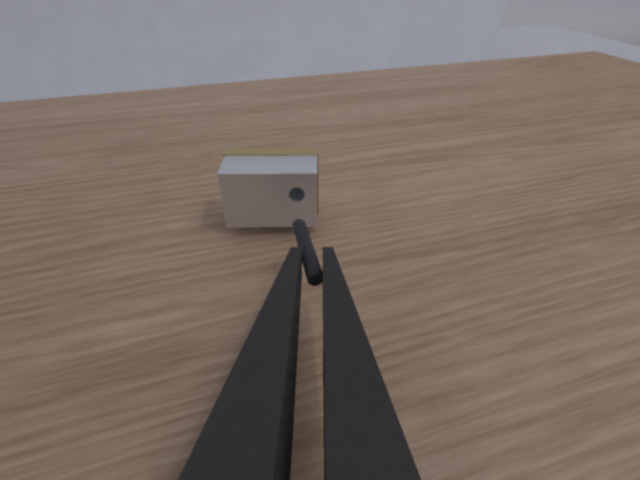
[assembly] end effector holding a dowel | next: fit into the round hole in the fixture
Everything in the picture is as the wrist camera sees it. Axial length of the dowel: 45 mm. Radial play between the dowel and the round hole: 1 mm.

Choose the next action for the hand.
Tilt the dowel's back end 9° left and 11° farther from the camera, pivoting on its tip. Move the dowel 2 mm left. Then slide it straight in.
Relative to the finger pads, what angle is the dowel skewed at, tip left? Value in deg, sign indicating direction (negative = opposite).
10
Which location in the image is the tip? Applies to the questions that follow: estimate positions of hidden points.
(298, 224)
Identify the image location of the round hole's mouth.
(296, 194)
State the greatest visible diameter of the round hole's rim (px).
16
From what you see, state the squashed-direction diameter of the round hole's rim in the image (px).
14
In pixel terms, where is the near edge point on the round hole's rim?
(297, 187)
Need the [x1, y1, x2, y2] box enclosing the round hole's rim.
[288, 187, 304, 201]
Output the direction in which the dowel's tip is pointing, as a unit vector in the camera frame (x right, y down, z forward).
[-0.18, -0.45, 0.87]
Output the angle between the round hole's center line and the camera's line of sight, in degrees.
31
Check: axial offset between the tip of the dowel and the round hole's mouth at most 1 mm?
No
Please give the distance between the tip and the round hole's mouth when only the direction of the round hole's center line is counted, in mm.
26
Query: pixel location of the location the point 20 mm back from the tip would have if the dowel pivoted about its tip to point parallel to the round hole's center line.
(297, 253)
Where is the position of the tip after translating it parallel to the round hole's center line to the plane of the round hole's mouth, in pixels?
(300, 194)
